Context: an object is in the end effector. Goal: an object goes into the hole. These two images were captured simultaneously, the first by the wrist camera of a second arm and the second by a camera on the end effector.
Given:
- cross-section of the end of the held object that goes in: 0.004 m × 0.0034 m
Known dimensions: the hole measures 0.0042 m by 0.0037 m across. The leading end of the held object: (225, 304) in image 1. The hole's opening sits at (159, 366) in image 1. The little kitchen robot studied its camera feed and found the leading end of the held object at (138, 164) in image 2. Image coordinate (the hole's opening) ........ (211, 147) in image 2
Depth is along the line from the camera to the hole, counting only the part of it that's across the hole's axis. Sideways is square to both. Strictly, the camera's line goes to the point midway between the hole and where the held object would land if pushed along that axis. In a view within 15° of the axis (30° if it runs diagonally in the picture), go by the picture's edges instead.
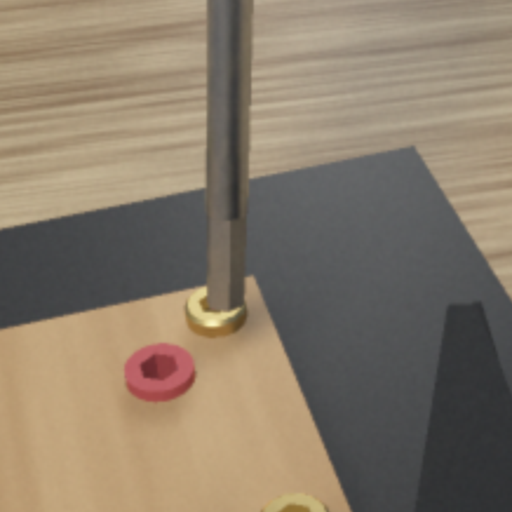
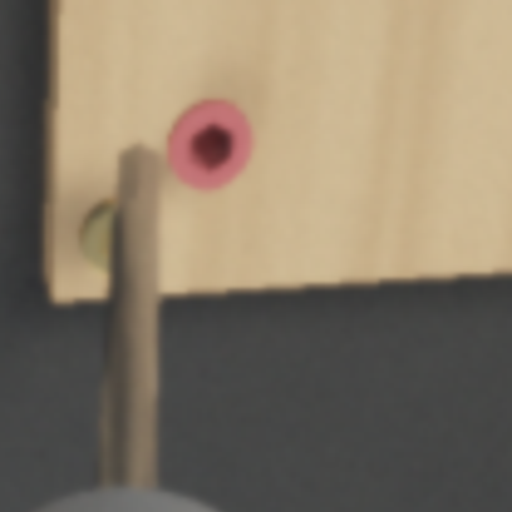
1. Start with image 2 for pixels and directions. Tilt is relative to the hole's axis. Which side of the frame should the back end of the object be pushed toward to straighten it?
Right
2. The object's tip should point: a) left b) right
a
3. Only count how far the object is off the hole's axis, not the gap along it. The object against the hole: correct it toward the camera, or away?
away
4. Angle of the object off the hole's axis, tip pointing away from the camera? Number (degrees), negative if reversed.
-5
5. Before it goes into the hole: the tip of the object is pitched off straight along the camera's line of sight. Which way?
Toward the lens
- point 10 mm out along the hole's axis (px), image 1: (146, 291)
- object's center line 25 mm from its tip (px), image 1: (229, 55)
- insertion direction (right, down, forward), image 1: [0.05, 0.72, 0.69]
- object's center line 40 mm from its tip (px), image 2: (127, 429)
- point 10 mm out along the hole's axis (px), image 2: (230, 182)
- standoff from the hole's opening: 7.4 mm
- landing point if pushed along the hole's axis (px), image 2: (126, 138)
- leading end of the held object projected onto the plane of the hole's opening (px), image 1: (231, 359)
